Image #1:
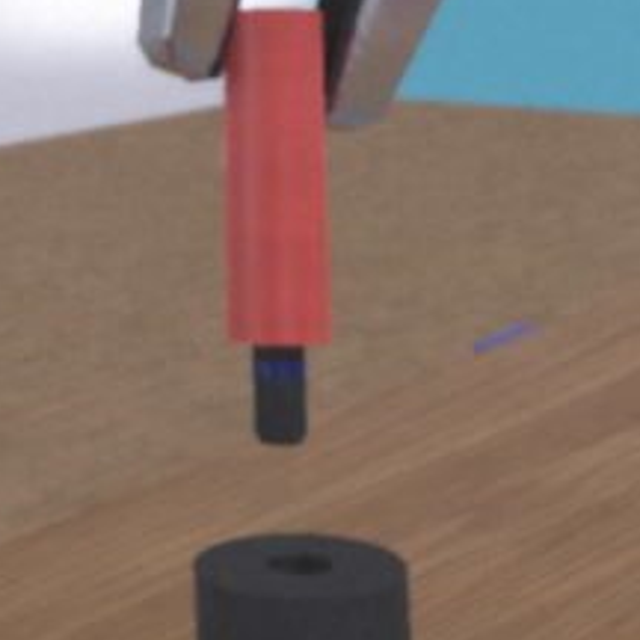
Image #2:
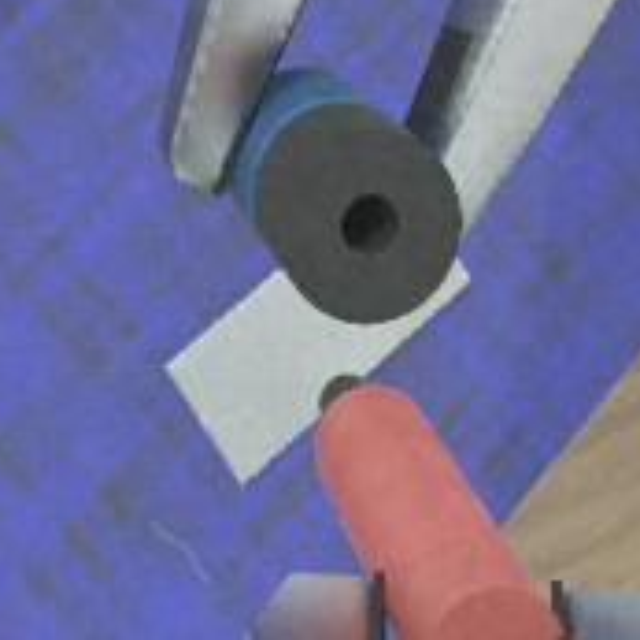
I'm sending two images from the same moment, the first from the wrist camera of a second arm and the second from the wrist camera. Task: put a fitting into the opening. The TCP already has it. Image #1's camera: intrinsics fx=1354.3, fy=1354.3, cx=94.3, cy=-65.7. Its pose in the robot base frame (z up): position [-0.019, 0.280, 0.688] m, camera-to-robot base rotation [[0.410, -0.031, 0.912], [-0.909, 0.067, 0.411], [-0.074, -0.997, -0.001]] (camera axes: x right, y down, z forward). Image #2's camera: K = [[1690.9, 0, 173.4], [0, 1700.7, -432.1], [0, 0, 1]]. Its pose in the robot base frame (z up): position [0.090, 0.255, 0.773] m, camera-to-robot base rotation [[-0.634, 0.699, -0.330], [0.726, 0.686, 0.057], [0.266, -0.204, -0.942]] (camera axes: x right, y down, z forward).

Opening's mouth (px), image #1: (299, 563)
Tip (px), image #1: (280, 442)
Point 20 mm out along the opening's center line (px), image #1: (287, 271)
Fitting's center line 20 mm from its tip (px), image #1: (275, 184)
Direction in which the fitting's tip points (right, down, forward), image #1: [0.00, 0.98, -0.18]
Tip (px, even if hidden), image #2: (344, 398)
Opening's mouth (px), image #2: (370, 225)
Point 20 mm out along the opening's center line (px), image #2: (457, 316)
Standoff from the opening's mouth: 5.8 mm
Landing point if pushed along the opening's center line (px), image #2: (323, 367)
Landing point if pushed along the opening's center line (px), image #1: (283, 520)
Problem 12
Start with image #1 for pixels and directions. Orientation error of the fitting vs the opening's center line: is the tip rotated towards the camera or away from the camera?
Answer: Towards
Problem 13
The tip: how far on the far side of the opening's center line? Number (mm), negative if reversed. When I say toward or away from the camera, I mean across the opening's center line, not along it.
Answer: 11.1
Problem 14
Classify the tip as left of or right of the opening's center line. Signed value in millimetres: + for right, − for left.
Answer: -1.0
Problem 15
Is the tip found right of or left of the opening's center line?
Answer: Left
